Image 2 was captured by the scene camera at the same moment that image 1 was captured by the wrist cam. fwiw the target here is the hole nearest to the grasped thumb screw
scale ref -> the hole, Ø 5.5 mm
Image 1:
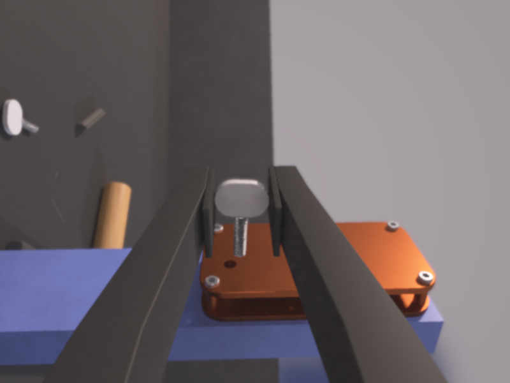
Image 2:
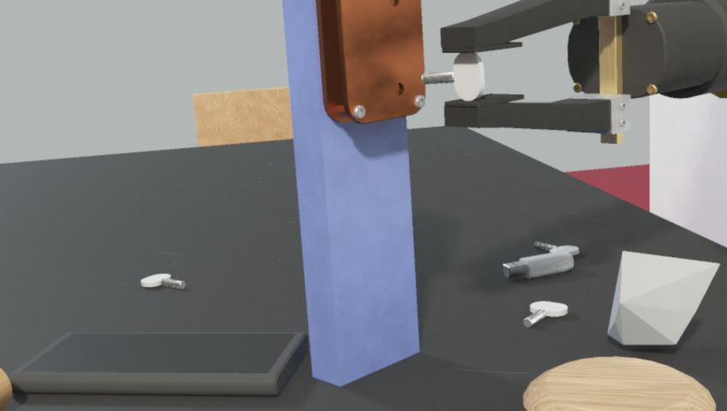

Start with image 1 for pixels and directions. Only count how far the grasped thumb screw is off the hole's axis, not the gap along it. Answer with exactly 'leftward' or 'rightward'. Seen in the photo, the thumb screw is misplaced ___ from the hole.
rightward
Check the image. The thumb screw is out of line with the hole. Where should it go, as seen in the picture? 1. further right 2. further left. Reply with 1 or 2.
2
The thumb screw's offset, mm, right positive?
3.9 mm
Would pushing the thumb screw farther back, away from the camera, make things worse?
No
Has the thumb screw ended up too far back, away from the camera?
No
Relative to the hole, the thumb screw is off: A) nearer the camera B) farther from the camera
A
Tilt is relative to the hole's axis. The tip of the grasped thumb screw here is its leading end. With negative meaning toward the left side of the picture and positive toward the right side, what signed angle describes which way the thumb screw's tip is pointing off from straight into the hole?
-3°
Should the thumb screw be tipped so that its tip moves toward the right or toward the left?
Its tip should move toward the right.
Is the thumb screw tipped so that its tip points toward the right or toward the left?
Its tip points toward the left.
